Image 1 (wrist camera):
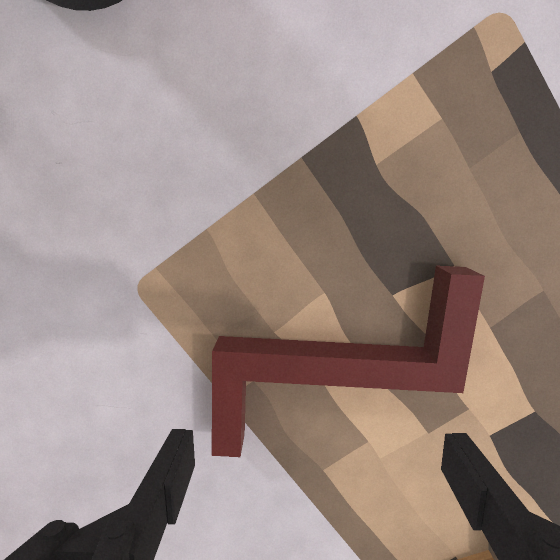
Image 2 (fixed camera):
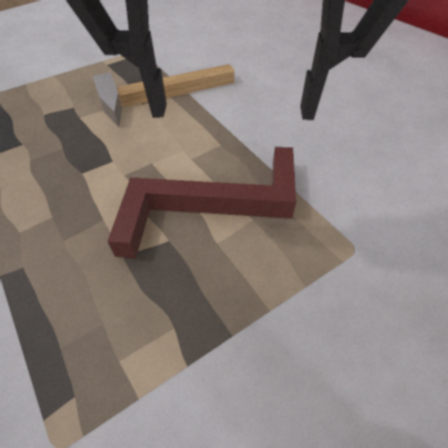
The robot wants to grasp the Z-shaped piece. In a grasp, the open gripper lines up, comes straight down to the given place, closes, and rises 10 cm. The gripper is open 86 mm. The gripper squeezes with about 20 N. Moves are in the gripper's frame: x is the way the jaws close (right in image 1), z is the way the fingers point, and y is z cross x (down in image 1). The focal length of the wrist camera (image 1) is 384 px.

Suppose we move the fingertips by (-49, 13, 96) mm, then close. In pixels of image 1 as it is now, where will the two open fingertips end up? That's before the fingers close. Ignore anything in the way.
(152, 358) and (295, 359)

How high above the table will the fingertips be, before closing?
16 mm

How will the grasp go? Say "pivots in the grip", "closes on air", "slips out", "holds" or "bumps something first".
bumps something first
